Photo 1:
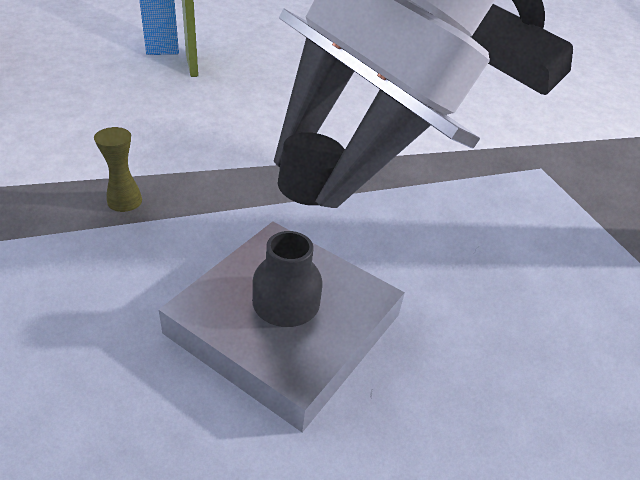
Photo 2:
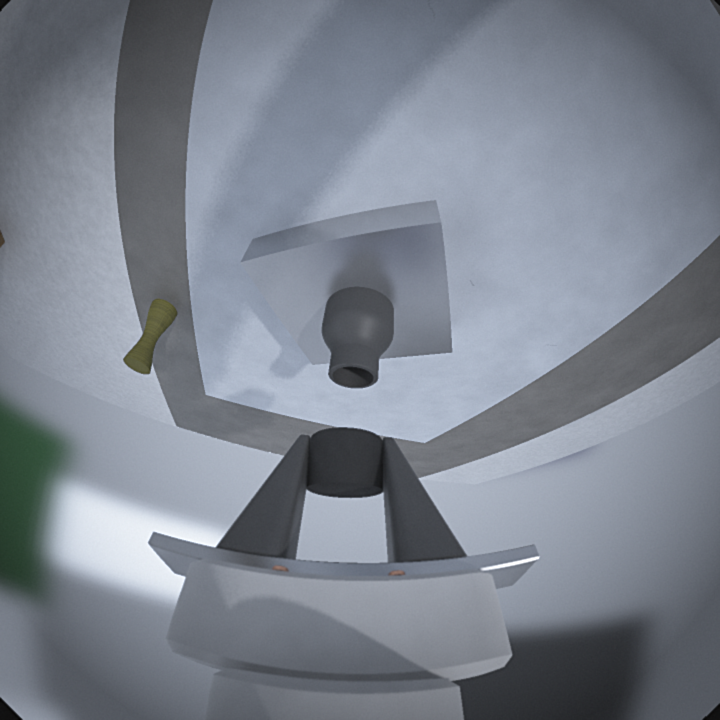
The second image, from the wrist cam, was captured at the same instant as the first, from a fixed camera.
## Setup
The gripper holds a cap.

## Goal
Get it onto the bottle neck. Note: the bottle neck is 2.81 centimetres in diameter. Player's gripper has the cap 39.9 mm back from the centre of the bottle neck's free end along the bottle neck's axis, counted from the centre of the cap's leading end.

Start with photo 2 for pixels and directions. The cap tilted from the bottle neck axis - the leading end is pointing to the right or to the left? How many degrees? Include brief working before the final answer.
Leading end at [346, 441]
20 mm back along its center line: [345, 482]
If it were straight, that would be at [342, 482]
The difference has a component of 2.5 px to the right
At about 2.24 px/mm, that's 2.5 / 2.24 = 1.1 mm
Its rear end leans asin(1.1 / 20) = 3° that way, so its leading end points to the left
=> 3 deg left
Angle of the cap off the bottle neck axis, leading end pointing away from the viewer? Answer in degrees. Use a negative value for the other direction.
4
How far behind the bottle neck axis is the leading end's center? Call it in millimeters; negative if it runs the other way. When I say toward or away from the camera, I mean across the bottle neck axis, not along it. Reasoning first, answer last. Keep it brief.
Photo 2: leading end at [346, 441], bottle neck at [353, 377]
Photo 1: leading end at [307, 186], bottle neck at [290, 245]
Let g be the gap along the axis, d the offset away from photo 2's camera, and s the offset to the right in photo 2
s ≈ -0.2 mm
In photo 2 it looks 30.3 mm out along the axis: 0.87 g + 0.49 d = 30.3
In photo 1 it looks 7.6 mm across the axis (right is positive): -0.81 d + 0.58 s = 7.6
Solving: g = 40.2 mm, d = -9.5 mm
=> -9.5
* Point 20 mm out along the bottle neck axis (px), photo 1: [291, 219]
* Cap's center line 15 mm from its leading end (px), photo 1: [312, 164]
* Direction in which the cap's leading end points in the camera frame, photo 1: [-0.17, 0.72, 0.67]
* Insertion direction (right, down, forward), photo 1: [-0.08, 0.74, 0.67]
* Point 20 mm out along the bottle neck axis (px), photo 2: [349, 410]
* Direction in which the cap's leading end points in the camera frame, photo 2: [0.01, -0.80, 0.61]
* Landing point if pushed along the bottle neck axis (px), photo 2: [353, 368]
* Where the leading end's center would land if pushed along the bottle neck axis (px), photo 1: [303, 240]
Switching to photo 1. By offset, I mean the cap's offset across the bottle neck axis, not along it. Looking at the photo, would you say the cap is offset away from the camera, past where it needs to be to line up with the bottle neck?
Yes
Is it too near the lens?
No
